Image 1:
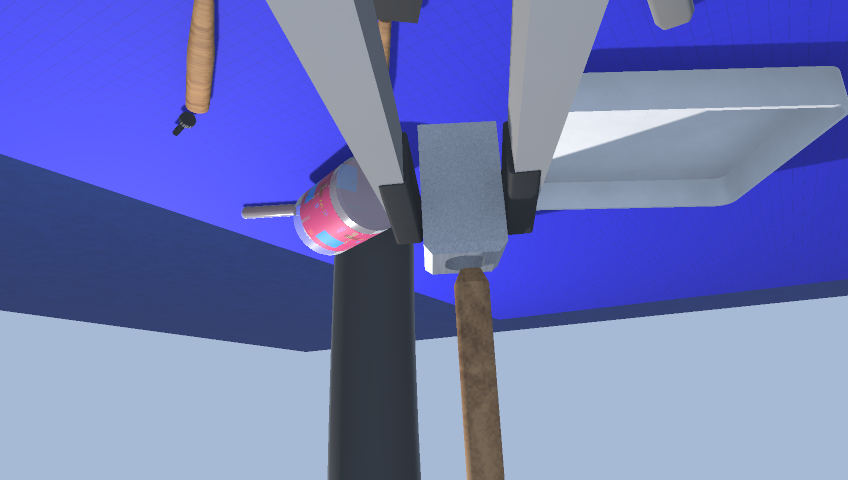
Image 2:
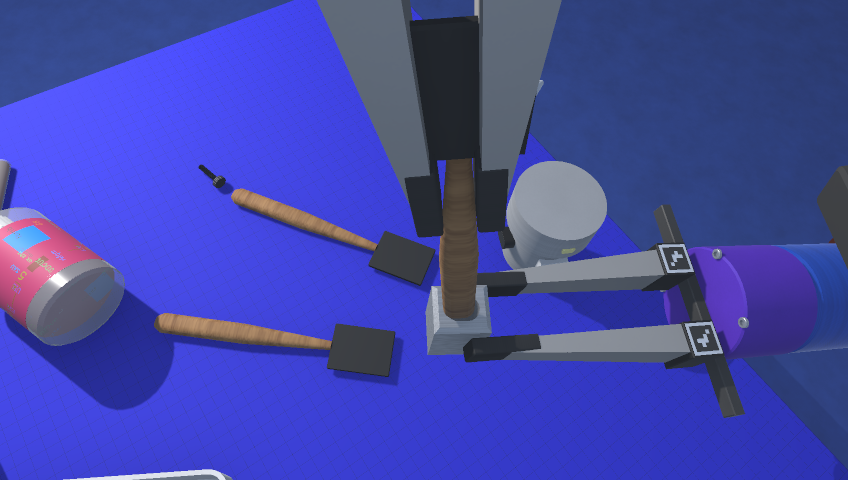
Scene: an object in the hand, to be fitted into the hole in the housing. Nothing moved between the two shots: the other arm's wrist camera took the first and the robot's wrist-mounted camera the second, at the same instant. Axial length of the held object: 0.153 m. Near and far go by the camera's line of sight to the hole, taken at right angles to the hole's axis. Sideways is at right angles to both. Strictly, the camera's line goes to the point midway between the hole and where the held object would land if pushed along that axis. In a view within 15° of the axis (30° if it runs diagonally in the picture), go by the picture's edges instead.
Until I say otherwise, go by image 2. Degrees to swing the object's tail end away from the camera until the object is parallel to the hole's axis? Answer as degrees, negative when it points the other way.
+3.5
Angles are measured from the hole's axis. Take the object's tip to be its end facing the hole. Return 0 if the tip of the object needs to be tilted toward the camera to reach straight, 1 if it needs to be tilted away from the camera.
0
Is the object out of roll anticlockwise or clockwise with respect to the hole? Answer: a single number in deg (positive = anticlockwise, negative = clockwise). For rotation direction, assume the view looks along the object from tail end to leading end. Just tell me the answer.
+0.3
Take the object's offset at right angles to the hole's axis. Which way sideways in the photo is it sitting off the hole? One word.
left
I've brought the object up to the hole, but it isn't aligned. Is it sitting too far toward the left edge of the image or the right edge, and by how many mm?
The left edge, 1.1 mm
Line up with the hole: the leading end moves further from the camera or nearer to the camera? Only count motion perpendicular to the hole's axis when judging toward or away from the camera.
further
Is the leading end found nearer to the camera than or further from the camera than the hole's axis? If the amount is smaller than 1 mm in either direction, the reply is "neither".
nearer
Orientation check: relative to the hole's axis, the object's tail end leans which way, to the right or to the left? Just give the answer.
left
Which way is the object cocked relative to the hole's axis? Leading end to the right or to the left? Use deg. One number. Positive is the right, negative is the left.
+6.7
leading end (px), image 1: (470, 269)
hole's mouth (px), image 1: (465, 263)
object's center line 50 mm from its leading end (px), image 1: (484, 462)
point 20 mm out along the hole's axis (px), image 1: (471, 337)
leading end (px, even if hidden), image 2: (458, 310)
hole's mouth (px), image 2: (462, 308)
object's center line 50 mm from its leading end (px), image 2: (458, 263)
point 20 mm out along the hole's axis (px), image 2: (469, 291)
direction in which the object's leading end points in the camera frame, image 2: [0.05, 0.43, 0.90]
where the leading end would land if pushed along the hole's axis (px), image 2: (458, 311)
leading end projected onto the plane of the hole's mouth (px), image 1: (469, 264)
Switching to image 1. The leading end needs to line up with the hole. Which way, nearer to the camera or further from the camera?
nearer
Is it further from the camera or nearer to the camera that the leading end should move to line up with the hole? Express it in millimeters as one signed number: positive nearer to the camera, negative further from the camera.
+2.0
